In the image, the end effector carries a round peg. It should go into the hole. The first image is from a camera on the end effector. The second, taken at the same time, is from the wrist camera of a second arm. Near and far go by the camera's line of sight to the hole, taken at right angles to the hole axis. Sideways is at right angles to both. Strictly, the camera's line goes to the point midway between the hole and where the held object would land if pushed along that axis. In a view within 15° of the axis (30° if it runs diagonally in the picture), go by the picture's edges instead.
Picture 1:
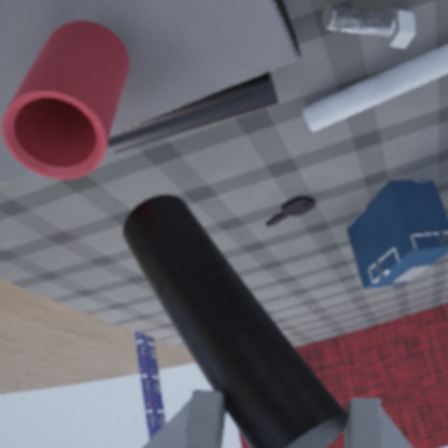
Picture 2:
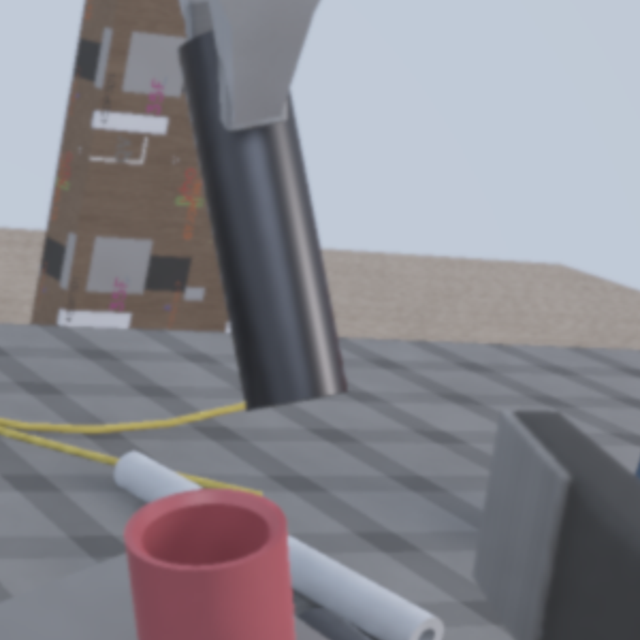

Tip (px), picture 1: (156, 223)
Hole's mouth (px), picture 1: (53, 137)
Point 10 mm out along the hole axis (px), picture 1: (43, 161)
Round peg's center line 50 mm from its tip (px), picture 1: (245, 357)
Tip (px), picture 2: (296, 401)
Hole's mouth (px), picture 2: (204, 527)
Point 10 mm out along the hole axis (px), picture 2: (199, 482)
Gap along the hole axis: 10 mm
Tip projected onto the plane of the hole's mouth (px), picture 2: (299, 444)
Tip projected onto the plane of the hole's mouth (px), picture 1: (159, 199)
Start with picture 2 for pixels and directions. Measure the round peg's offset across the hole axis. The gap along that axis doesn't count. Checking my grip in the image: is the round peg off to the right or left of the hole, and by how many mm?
Right, 20 mm
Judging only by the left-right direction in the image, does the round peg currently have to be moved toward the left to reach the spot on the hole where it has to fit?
Yes
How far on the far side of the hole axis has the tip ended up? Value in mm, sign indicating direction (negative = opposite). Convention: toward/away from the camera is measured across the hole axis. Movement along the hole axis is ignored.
31
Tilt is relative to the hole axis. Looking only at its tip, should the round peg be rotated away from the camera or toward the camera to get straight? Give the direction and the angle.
Away from the camera, 27°
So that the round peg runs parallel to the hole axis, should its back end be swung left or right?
Right
